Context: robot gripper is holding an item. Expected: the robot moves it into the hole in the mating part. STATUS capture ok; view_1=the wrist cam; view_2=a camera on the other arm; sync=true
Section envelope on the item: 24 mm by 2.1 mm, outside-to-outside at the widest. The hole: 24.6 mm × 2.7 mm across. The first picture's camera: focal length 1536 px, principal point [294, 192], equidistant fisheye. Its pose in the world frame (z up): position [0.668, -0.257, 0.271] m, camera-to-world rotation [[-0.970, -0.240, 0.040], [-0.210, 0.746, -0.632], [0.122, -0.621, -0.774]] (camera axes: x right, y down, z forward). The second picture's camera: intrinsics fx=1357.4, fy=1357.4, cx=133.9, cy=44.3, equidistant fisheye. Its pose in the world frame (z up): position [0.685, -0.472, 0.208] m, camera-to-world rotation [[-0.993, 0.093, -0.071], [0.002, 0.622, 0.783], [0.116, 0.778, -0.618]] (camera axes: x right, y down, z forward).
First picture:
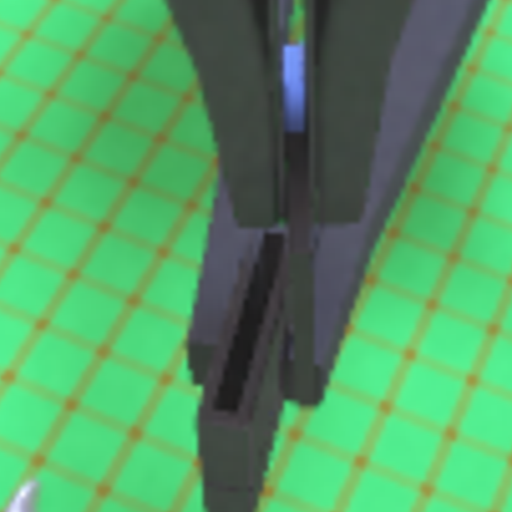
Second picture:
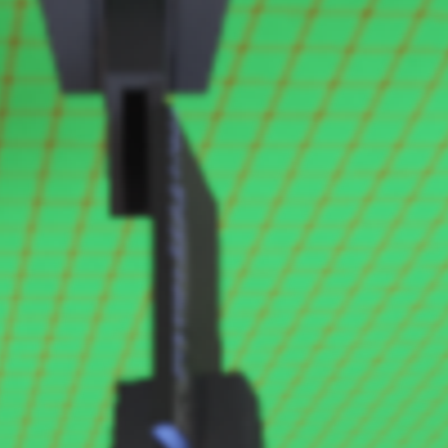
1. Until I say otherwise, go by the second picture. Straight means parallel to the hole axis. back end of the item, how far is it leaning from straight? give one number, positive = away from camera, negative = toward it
+6°
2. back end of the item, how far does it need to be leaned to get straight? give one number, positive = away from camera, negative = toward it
-6°
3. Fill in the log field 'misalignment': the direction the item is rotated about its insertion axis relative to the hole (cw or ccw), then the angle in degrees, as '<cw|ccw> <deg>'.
ccw 14
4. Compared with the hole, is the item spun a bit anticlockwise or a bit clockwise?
anticlockwise
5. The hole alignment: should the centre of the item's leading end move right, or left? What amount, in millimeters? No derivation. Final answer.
5.6 mm left
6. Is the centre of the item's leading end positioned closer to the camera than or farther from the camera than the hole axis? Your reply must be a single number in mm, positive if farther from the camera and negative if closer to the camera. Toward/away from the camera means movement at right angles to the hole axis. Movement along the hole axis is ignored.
-1.4
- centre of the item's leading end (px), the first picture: [303, 310]
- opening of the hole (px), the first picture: [251, 318]
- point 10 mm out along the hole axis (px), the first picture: [249, 265]
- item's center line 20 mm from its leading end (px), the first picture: [299, 212]
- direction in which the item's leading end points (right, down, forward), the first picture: [0.02, 0.55, 0.83]
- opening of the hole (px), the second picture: [134, 155]
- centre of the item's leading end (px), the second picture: [188, 157]
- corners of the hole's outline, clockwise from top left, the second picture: [120, 87], [148, 87], [146, 214], [122, 214]
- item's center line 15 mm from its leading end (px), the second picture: [189, 293]
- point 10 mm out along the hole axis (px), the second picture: [134, 239]
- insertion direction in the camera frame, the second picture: [0.00, -0.80, 0.61]
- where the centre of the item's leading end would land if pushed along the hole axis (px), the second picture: [187, 147]
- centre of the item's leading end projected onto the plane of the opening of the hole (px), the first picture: [302, 316]
